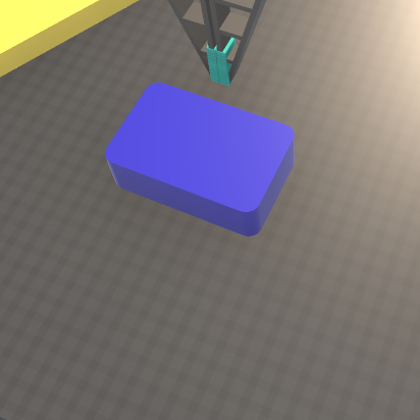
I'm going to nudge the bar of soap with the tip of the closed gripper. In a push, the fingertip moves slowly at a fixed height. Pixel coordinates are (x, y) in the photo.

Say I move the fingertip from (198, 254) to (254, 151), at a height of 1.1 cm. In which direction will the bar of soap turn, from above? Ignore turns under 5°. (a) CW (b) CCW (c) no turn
b
